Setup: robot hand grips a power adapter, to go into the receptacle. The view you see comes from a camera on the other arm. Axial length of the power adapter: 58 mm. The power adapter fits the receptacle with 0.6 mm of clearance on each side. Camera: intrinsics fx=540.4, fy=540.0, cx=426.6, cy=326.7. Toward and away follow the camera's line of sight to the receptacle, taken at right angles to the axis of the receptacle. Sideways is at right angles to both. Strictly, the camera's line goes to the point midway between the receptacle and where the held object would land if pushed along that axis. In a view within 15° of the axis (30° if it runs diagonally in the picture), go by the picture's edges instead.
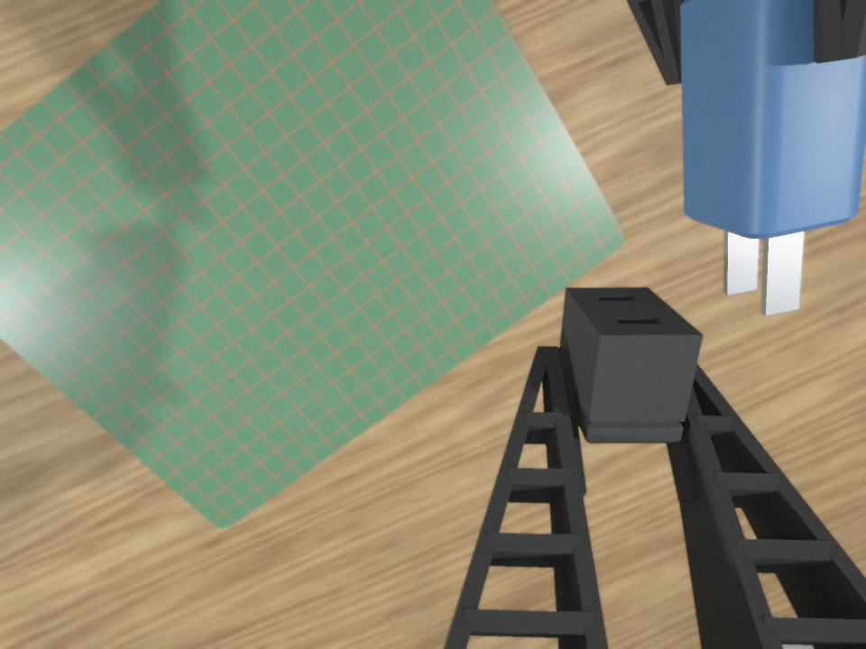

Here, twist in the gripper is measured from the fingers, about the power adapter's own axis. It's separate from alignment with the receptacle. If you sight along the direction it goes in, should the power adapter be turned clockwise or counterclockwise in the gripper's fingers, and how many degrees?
Counterclockwise, 10.3 degrees
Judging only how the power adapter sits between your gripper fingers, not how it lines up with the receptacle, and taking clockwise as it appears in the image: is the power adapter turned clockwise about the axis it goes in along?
Yes
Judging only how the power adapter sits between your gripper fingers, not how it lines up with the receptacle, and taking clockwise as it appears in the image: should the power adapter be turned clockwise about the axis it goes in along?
No
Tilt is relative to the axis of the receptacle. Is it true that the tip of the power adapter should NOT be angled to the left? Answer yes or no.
no
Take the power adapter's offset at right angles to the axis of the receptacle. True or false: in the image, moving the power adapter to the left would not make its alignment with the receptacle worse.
True
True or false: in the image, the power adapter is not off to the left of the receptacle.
True
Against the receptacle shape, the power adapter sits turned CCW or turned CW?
CCW
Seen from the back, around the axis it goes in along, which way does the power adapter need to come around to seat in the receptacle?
Clockwise
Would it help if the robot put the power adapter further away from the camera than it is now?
No
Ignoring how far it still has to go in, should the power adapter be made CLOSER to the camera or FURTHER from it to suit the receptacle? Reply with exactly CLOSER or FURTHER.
CLOSER
